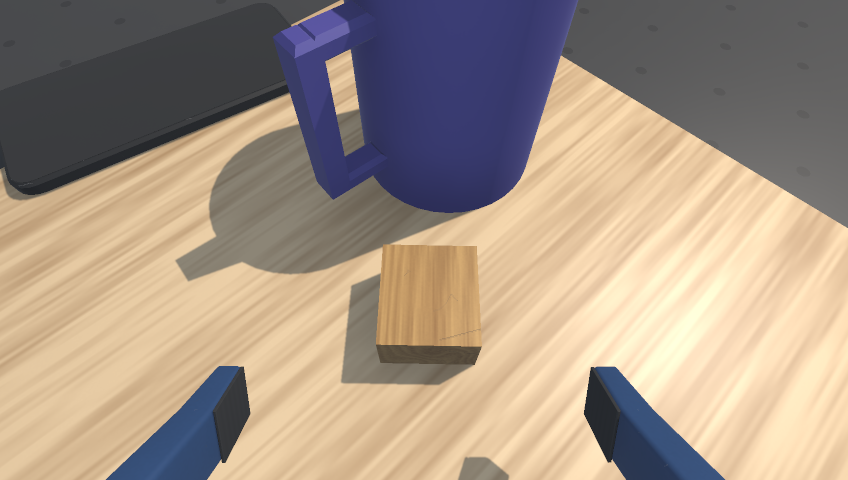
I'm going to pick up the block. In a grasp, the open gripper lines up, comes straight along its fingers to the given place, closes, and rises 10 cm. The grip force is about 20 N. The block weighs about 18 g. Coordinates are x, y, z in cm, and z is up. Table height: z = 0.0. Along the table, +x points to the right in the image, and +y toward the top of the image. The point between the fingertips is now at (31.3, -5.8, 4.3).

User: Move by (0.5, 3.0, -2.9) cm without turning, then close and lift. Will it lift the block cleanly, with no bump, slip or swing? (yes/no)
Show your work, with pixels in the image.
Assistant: Open fingertips: (302, 323) and (558, 324)
Their height above the table: 1.4 cm
Way in: clear.
The fingers overlap it by 1.4 cm from their tips.
Width at the pads: 3.4 cm
Once gripped, the pads press on it head-on.
Weight: about 18 g
Center of mass: (428, 304)
The pads can hold that.
Answer: yes
